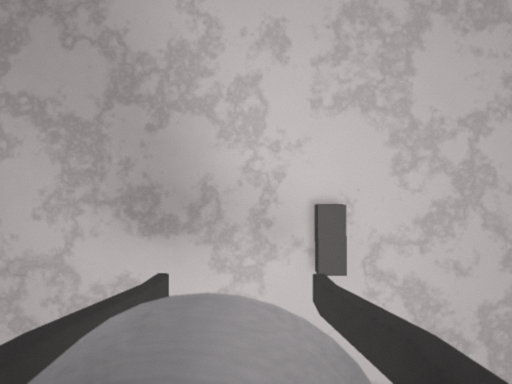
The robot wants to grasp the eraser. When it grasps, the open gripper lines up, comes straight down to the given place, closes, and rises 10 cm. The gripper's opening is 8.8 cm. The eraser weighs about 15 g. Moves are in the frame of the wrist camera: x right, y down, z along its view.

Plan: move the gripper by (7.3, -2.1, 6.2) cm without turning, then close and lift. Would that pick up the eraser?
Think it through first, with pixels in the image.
Open fingertips: (278, 235) and (380, 235)
Their height above the table: 0.5 cm
Way in: clear.
The fingers overlap it by 0.8 cm from their tips.
Width at the pads: 2.3 cm
Once gripped, the pads press on it head-on.
Weight: about 15 g
Center of mass: (330, 239), 0.3 cm horizontally from the middle of where it's gripped
The pads can hold that.
Answer: Yes.

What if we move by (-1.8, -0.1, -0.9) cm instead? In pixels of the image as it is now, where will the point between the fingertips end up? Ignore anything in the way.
(208, 291)

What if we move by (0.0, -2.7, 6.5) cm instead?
(245, 228)
